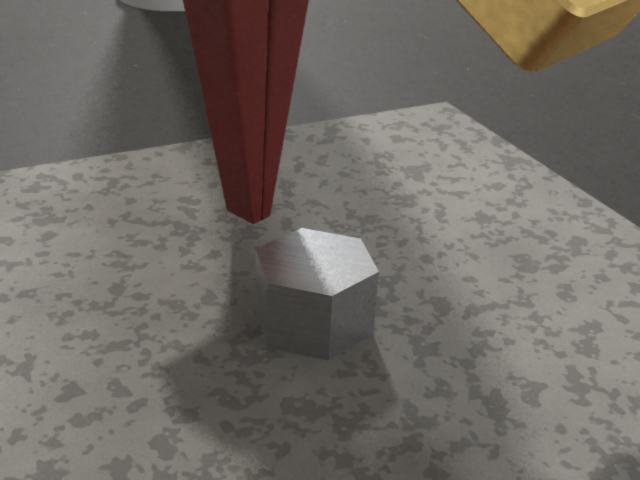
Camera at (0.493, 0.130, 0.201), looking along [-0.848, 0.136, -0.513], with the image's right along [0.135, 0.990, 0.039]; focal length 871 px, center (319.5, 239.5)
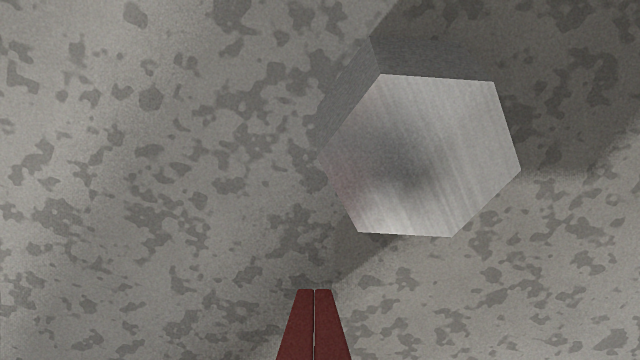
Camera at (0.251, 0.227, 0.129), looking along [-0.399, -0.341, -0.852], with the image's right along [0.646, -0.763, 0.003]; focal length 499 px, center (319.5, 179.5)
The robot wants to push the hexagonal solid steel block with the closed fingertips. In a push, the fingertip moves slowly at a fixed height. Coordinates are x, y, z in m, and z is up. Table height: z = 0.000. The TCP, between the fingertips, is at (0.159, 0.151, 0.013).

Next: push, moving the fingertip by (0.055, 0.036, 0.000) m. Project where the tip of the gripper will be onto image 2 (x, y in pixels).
(345, 119)

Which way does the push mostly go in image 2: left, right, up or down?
up

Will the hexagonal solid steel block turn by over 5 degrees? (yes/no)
yes

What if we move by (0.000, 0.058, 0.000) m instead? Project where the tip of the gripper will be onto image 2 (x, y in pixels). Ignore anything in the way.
(156, 209)

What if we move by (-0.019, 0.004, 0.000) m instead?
(269, 331)
